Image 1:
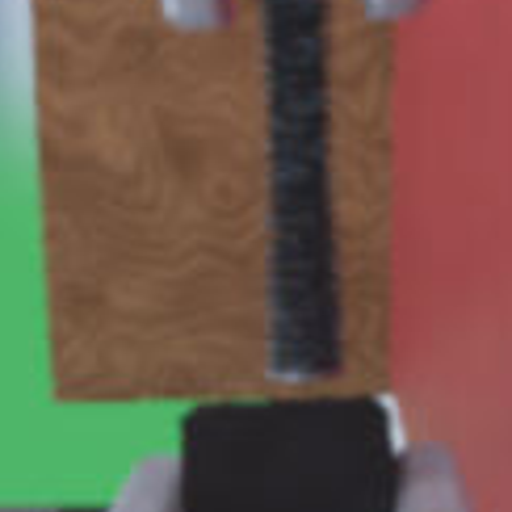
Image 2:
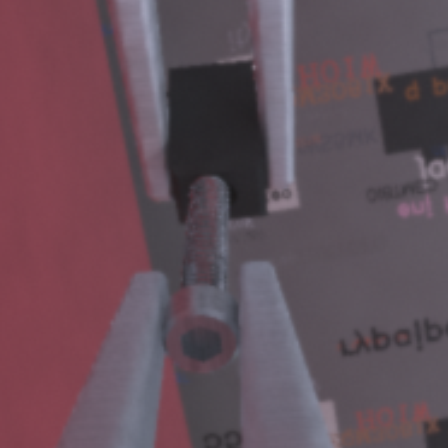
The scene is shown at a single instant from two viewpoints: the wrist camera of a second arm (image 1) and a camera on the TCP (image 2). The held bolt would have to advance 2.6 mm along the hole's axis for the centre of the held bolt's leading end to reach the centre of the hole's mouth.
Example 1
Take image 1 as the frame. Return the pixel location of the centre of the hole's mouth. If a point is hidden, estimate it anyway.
(300, 408)
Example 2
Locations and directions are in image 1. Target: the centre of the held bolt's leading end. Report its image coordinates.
(307, 375)
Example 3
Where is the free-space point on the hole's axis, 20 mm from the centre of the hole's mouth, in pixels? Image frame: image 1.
(292, 207)
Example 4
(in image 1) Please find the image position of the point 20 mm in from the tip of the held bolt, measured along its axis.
(300, 161)
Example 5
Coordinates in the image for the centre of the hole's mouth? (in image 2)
(215, 196)
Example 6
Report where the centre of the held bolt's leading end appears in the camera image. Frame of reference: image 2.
(209, 192)
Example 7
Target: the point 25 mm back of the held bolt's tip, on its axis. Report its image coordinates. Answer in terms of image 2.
(205, 255)
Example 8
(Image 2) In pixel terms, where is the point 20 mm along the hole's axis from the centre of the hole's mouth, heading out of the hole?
(219, 270)
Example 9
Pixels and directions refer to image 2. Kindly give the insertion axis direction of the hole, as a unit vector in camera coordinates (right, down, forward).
[-0.05, -0.70, 0.71]
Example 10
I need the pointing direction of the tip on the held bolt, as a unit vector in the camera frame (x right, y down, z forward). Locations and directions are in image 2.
[0.00, -0.45, 0.90]
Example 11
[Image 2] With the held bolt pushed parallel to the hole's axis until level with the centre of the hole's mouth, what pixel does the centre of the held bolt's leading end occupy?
(208, 183)
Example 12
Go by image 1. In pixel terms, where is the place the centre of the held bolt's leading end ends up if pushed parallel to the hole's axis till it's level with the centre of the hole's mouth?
(308, 402)
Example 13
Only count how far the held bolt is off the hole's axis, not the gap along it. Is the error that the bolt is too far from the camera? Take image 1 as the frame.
No
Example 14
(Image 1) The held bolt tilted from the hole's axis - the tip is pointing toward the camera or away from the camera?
away
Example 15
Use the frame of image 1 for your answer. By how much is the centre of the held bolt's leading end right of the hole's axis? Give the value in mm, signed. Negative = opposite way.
+1
